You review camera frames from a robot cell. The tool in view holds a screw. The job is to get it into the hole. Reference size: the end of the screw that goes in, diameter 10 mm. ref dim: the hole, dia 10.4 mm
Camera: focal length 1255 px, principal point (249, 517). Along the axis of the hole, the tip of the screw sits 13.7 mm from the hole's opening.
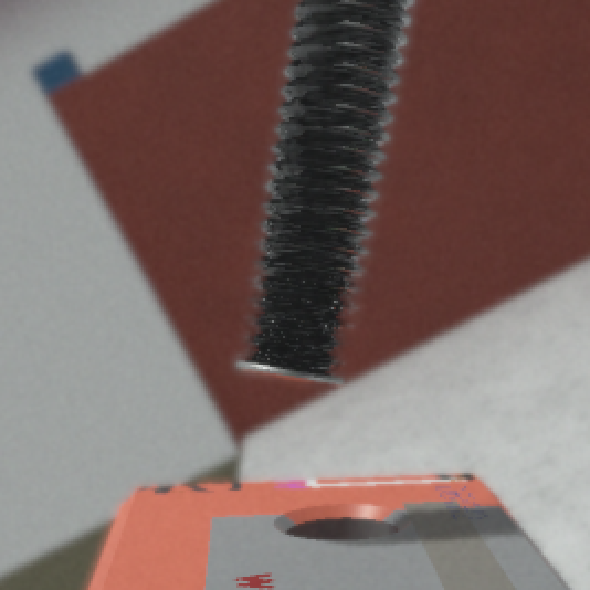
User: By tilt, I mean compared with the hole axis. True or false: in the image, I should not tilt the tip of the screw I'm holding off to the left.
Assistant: True
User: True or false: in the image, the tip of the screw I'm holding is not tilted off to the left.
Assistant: False
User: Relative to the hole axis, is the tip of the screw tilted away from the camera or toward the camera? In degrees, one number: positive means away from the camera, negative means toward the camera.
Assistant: -7.9
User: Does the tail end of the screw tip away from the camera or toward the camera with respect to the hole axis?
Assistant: away
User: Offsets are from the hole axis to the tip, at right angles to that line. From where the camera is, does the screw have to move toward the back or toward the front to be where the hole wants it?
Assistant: back
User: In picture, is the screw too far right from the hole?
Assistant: No
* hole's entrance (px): (341, 521)
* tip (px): (289, 378)
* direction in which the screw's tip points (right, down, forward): [-0.17, 0.98, 0.13]
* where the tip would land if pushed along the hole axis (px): (294, 531)
